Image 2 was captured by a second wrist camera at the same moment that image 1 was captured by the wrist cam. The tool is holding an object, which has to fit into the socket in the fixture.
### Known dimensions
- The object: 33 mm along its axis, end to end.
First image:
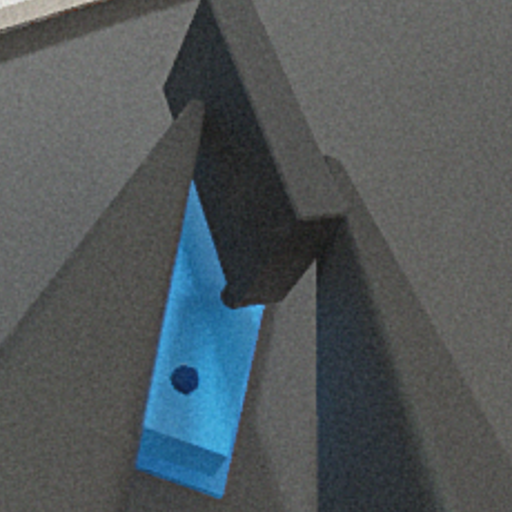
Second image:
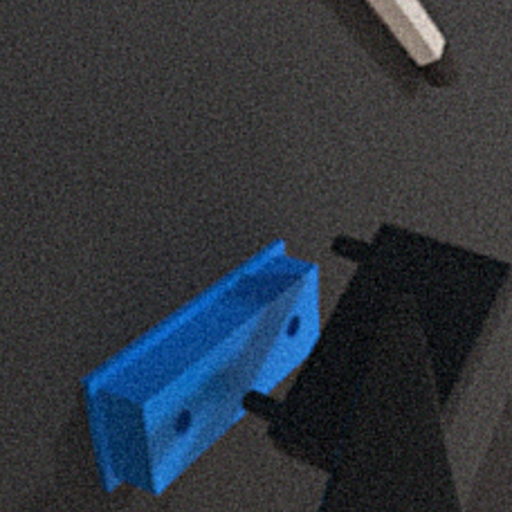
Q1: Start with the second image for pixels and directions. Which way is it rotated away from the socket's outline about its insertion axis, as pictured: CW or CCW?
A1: CCW

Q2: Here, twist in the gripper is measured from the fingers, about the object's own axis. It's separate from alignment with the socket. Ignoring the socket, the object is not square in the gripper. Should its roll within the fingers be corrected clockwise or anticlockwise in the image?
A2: Clockwise

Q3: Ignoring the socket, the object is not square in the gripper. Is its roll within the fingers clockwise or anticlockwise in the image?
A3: Anticlockwise

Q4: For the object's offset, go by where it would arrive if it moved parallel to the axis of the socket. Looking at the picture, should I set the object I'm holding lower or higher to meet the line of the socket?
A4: lower

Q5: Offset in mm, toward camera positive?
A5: -6.0 mm

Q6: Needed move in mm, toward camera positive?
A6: 6.0 mm

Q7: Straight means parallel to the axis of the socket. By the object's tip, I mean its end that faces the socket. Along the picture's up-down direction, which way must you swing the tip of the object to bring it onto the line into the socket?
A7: Downward

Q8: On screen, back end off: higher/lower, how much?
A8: Lower, 3.8°

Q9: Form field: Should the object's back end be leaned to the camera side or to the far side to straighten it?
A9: The back end should be leaned 3.5° to the camera side.

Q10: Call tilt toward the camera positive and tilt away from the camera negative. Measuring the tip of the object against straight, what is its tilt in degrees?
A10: +3.5°
